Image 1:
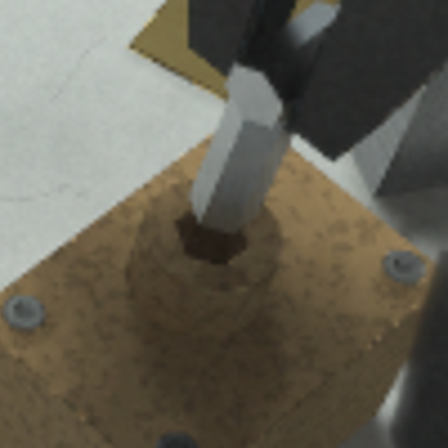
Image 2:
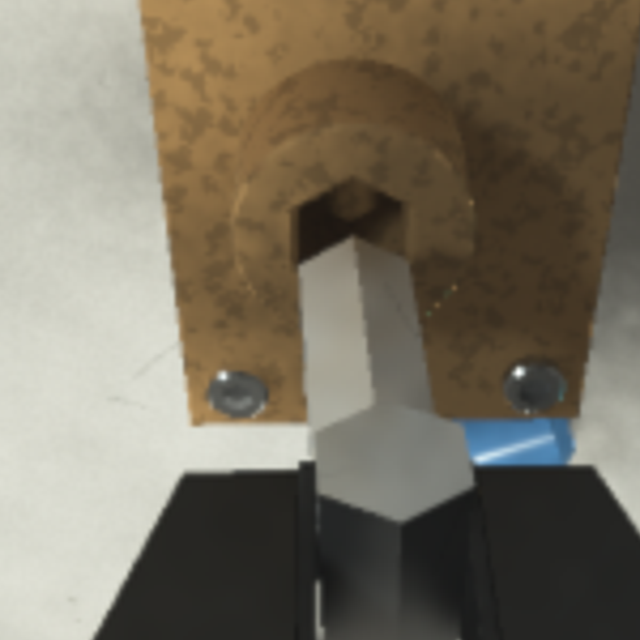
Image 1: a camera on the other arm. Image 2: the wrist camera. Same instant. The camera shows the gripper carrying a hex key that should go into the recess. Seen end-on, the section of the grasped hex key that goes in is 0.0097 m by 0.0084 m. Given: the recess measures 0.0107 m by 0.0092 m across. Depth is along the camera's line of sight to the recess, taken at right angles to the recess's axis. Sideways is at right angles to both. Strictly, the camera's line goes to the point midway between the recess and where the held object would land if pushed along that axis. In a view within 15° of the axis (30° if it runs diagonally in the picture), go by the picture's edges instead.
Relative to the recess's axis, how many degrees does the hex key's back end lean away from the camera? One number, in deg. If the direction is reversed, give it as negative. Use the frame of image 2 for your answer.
2

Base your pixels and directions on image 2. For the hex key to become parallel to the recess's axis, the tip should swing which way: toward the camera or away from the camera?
Away

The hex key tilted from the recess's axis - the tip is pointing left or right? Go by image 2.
Left

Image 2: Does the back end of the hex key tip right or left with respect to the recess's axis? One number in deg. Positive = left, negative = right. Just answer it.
-3

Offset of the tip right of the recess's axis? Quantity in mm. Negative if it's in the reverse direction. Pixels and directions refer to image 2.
-0.1
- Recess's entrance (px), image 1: (212, 234)
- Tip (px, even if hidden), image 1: (221, 207)
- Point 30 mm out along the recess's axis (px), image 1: (263, 102)
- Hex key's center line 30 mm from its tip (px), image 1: (276, 82)
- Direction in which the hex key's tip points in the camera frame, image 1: [-0.01, 0.48, 0.88]
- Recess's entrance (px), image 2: (352, 239)
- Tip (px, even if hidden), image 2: (352, 284)
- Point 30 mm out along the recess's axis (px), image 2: (362, 487)
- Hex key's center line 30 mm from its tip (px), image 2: (386, 570)
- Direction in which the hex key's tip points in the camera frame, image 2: [-0.04, -0.72, 0.69]
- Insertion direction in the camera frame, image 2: [0.01, -0.70, 0.72]
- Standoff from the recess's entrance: 6.4 mm
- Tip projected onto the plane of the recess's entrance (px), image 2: (351, 240)
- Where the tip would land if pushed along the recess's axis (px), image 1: (211, 234)

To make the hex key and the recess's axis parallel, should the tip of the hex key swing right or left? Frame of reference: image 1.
Right

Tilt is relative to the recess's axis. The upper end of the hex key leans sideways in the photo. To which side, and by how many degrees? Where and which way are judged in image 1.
Right, 2°
